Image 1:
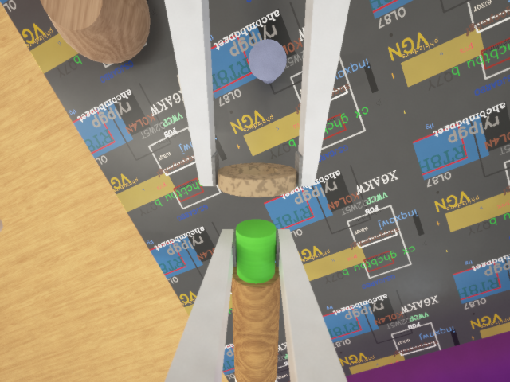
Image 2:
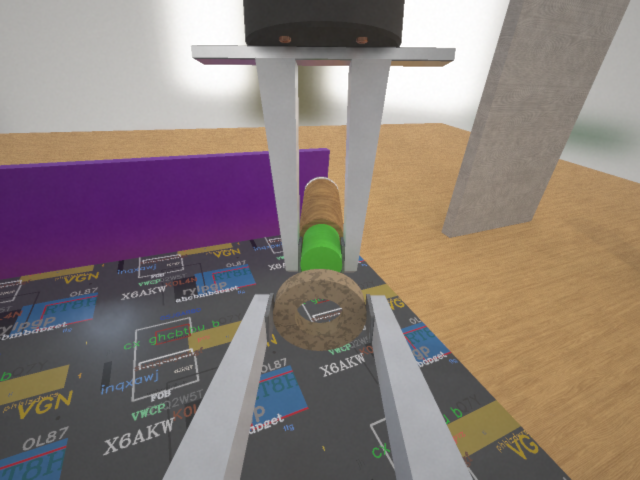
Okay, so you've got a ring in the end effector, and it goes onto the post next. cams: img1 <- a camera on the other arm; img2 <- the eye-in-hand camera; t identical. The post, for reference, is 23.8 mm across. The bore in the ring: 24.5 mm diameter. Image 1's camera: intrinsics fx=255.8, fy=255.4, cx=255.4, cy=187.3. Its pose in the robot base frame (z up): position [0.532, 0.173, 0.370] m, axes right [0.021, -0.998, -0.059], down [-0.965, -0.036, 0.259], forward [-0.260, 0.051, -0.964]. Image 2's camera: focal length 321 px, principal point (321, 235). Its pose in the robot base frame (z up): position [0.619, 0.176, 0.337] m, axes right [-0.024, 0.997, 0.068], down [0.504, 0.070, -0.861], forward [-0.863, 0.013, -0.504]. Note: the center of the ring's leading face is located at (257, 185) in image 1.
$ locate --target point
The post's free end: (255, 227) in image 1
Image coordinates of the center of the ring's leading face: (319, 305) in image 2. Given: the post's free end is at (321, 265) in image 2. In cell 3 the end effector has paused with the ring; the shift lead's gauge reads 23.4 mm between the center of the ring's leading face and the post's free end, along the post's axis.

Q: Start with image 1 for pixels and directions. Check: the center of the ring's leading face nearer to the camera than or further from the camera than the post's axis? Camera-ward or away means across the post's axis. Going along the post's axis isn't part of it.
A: further
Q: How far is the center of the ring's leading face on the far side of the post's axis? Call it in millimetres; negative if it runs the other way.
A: 10
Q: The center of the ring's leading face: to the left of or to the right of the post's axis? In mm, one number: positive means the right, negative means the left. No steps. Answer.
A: 1
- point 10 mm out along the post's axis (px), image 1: (255, 212)
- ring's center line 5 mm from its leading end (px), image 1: (257, 177)
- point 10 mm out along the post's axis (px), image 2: (321, 274)
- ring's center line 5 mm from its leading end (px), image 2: (319, 312)
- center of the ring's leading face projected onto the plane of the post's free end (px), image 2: (320, 279)
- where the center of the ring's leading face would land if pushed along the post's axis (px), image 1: (257, 220)
